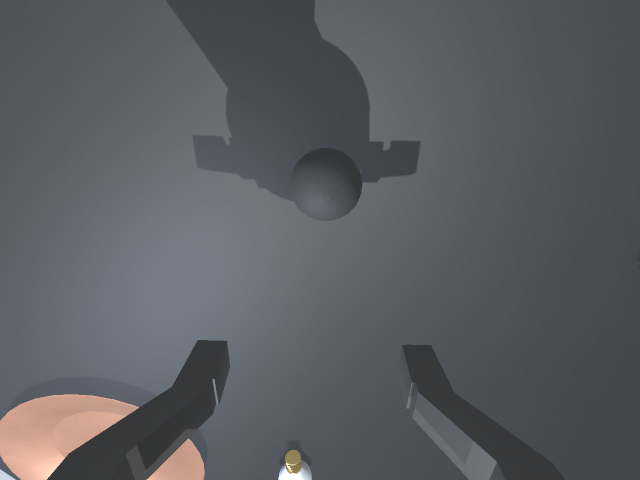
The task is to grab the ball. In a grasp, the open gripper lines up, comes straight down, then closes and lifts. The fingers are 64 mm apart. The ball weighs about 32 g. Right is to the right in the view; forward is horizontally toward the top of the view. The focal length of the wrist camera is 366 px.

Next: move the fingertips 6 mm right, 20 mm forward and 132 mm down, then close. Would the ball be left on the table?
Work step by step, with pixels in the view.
Open fingertips: (278, 183) and (375, 185)
Their height above the table: 17 mm
Way in: clear.
The fingers overlap it by 30 mm from their tips.
Width at the pads: 46 mm
Once gripped, the pads press on it head-on.
Weight: about 32 g
Center of mass: (325, 185), 2 mm horizontally from the middle of where it's gripped
The pads can hold that.
Answer: No.

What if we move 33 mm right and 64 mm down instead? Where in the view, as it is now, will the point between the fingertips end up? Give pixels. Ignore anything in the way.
(379, 264)

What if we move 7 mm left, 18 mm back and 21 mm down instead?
(299, 349)

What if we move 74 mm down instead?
(316, 254)

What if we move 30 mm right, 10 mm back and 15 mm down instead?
(385, 346)

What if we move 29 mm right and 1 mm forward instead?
(391, 353)

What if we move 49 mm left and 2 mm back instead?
(183, 359)

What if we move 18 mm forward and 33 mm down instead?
(315, 266)

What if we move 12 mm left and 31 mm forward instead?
(278, 287)
